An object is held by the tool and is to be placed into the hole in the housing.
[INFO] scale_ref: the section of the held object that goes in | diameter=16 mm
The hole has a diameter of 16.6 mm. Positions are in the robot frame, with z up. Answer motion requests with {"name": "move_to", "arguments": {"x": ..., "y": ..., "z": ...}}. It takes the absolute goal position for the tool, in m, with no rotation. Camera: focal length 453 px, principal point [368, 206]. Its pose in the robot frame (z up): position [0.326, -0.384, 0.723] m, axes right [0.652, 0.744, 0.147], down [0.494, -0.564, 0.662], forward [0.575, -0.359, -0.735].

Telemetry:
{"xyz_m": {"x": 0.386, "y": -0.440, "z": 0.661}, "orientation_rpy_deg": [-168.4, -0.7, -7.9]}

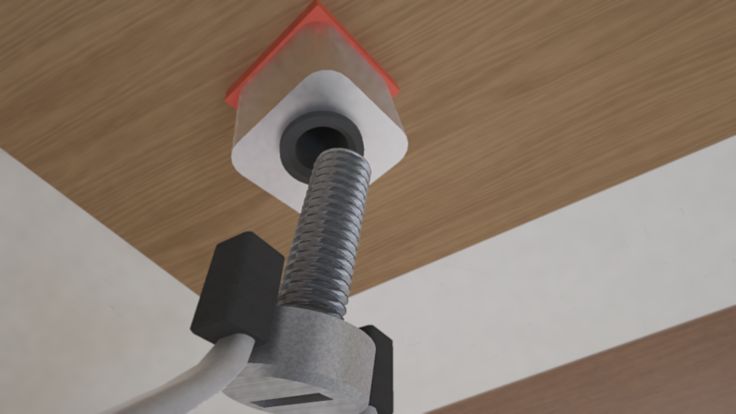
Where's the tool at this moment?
{"x": 0.386, "y": -0.440, "z": 0.661}

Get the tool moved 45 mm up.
{"name": "move_to", "arguments": {"x": 0.386, "y": -0.440, "z": 0.706}}

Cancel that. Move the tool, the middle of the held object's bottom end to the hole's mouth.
{"name": "move_to", "arguments": {"x": 0.386, "y": -0.447, "z": 0.647}}
